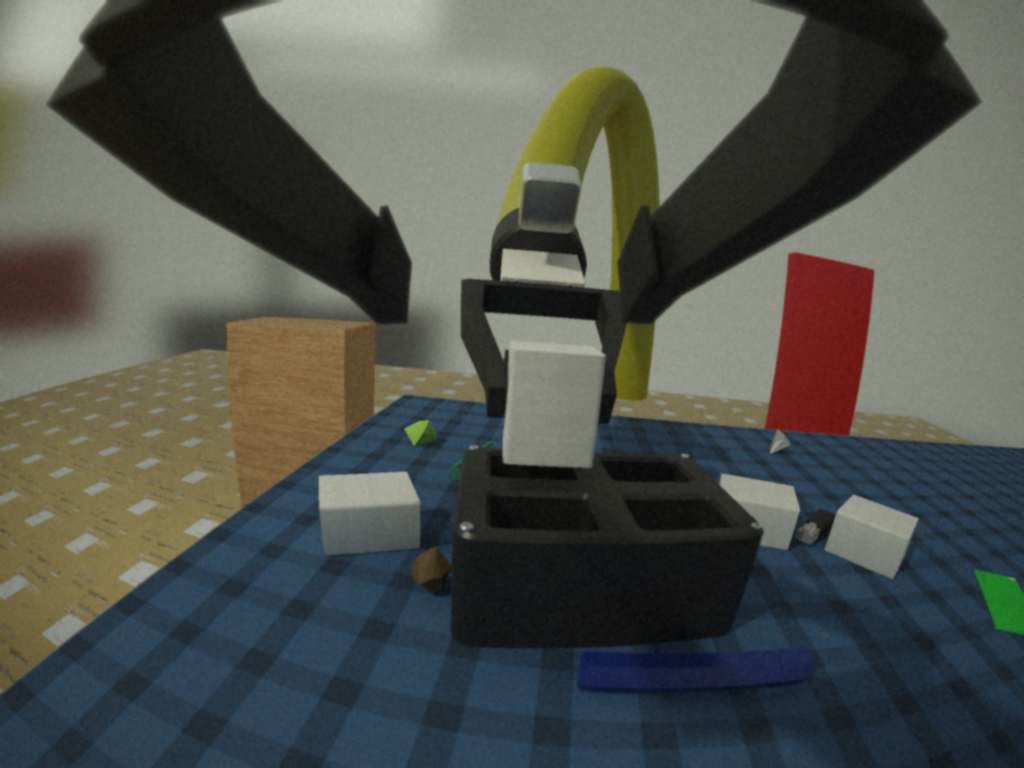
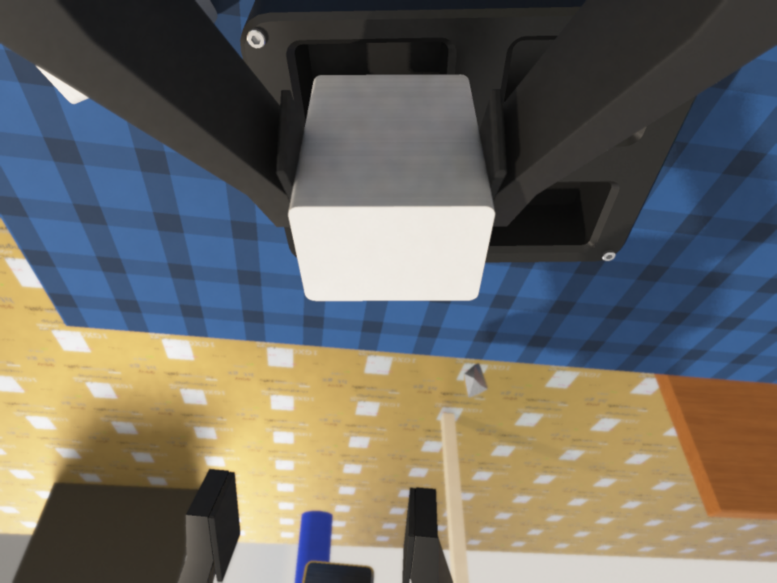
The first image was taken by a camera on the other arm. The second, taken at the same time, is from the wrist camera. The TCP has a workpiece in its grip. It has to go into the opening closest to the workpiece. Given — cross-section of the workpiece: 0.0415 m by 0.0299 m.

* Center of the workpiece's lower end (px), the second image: (391, 125)
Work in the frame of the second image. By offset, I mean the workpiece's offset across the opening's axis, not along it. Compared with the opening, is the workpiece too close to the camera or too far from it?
Too far
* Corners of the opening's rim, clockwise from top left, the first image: (490, 452), (569, 455), (579, 478), (490, 475)
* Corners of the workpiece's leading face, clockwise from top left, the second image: (312, 75), (470, 74), (458, 168), (324, 168)
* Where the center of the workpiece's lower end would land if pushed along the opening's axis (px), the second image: (391, 111)
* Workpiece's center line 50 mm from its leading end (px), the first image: (555, 352)
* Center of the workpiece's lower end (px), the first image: (545, 454)
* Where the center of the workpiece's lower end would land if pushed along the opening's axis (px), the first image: (544, 468)
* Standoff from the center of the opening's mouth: 7.5 mm
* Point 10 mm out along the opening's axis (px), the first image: (534, 446)
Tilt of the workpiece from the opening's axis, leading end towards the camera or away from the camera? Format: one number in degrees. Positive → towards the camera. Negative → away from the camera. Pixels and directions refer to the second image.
0
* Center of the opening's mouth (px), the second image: (373, 99)
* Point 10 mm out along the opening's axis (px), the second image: (372, 118)
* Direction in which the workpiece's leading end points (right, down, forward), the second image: [0.00, -0.77, 0.63]
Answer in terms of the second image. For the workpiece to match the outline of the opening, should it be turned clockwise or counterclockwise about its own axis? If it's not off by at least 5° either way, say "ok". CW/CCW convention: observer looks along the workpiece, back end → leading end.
ok
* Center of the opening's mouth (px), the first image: (533, 465)
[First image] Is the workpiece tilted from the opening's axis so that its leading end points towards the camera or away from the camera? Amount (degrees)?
0°
